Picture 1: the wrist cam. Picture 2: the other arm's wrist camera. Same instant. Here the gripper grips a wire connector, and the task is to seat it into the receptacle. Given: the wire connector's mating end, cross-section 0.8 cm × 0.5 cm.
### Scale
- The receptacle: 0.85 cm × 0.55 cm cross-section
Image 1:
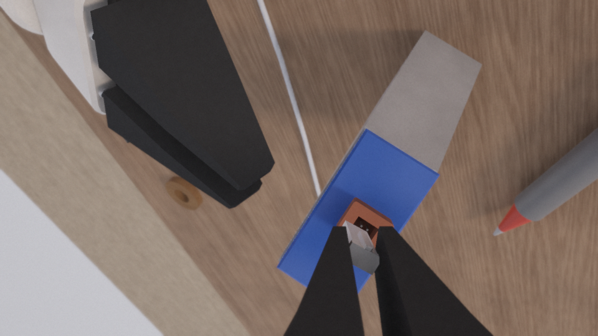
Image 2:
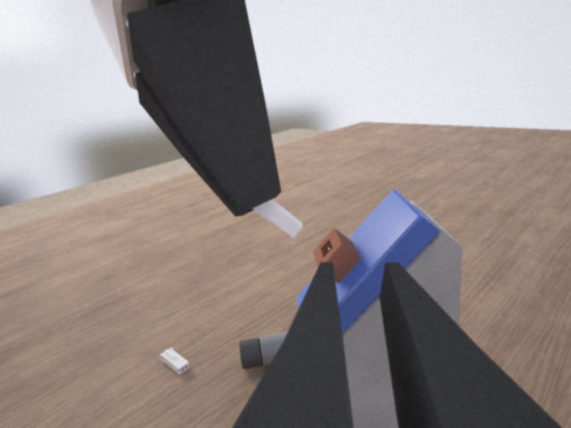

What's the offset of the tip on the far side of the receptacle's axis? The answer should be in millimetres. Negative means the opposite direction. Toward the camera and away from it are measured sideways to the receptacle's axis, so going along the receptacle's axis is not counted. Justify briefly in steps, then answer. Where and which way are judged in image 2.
Image 2: tip at [298, 230], receptacle at [326, 248]
Image 1: tip at [352, 232], receptacle at [364, 229]
Let g be the gap along the axis, d the offset away from image 2's camera, and s the offset downward in image 2
s ≈ 0.9 mm
In image 2 it looks 12.4 mm out along the axis: 0.93 g + 0.38 d = 12.4
In image 1 it looks -4.0 mm across the axis (right is positive): 0.91 d + 0.41 s = -4.0
Solving: g = 15.3 mm, d = -4.8 mm
So: -4.8
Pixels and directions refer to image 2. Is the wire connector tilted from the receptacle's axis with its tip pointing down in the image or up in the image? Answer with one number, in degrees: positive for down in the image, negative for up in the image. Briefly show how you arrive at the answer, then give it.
Tip at [298, 230]
10 mm back along its center line: [277, 214]
If it were straight, that would be at [277, 215]
The difference has a component of 1.2 px up in the image
At about 2.69 px/mm, that's 1.2 / 2.69 = 0.4 mm
Its back end leans asin(0.4 / 10) = 2° that way, so its tip points down in the image
So: 2
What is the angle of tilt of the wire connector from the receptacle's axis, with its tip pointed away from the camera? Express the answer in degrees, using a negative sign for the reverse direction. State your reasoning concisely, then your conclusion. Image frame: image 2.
Tip at [298, 230]
10 mm back along its center line: [277, 214]
If it were straight, that would be at [277, 215]
The difference has a component of 0.9 px away from the camera
At about 0.66 px/mm, that's 0.9 / 0.66 = 1.4 mm
Its back end leans asin(1.4 / 10) = 8° that way, so its tip points towards the camera
So: -8
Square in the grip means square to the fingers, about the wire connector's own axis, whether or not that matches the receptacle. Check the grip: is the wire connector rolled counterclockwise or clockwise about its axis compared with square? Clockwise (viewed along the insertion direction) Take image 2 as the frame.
Clockwise
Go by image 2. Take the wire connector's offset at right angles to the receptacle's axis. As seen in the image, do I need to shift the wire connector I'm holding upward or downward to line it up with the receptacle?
upward
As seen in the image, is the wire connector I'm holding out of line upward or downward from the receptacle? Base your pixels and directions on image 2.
downward
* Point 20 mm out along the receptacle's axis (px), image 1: [366, 243]
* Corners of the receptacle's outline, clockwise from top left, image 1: [358, 216], [378, 229], [370, 241], [350, 228]
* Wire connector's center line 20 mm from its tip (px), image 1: [360, 254]
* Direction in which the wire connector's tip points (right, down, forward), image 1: [0.00, -0.16, 0.99]
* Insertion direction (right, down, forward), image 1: [0.12, -0.08, 0.99]
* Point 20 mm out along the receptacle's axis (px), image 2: [287, 219]
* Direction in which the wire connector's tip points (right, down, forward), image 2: [0.77, 0.62, 0.13]
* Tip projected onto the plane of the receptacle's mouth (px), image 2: [328, 252]
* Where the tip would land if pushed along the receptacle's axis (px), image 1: [352, 222]
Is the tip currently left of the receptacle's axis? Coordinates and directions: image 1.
Yes
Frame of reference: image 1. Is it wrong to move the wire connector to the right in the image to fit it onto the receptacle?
No
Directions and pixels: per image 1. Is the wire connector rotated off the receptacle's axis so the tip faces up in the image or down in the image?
Up
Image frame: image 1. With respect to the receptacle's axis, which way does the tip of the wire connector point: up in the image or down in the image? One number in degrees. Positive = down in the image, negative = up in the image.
-5
